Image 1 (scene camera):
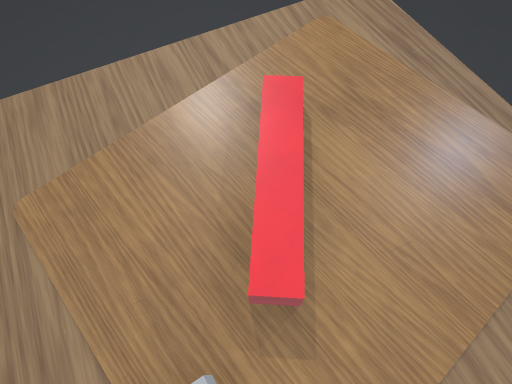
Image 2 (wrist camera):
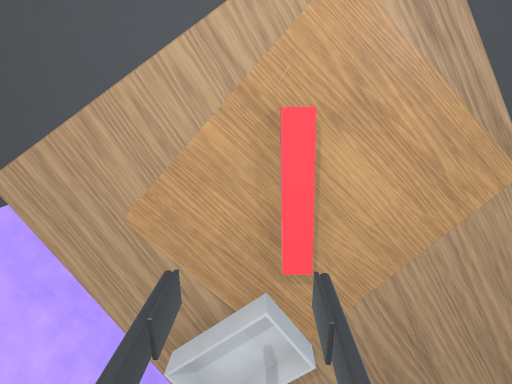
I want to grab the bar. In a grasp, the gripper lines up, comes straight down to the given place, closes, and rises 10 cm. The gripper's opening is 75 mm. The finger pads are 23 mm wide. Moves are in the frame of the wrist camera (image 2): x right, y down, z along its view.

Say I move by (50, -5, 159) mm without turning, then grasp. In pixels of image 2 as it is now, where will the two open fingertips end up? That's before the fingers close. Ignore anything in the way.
(261, 234) and (328, 235)

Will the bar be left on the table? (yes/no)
no
